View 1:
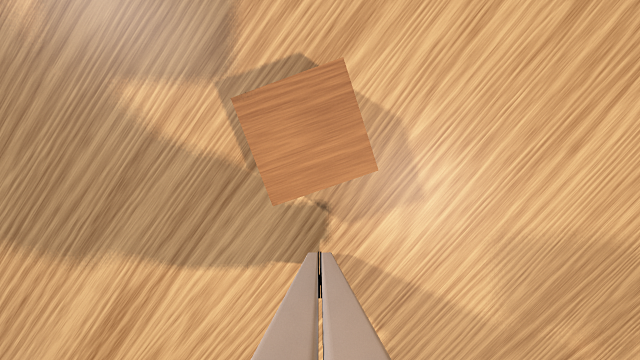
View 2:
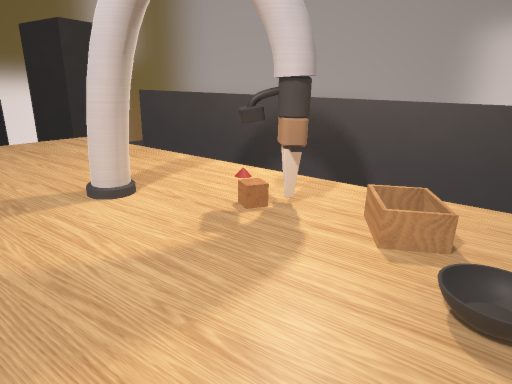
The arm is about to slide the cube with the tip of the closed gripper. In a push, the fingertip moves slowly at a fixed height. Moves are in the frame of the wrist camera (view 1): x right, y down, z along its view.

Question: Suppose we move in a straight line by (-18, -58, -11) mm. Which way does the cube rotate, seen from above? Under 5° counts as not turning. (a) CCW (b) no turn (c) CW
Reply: c

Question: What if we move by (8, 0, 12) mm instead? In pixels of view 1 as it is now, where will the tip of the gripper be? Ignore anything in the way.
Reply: (334, 258)

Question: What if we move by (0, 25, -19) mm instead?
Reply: (319, 332)
